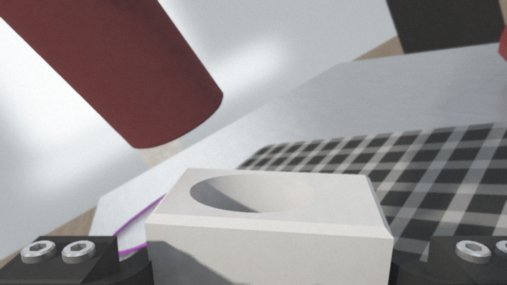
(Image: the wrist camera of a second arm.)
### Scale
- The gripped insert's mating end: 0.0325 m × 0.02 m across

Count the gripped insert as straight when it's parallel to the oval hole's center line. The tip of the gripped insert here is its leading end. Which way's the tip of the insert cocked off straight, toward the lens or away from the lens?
Away
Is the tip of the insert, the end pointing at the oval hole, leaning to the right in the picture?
Yes
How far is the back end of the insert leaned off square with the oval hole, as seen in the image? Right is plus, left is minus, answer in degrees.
-30°
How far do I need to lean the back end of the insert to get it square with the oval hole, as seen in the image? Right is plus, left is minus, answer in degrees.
30°
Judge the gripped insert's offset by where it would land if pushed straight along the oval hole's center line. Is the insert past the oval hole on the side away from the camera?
Yes
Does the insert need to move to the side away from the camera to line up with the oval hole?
No
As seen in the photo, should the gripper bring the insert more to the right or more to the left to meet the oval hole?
It should bring it more to the right.
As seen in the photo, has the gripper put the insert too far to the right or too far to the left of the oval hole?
It has put it too far to the left.
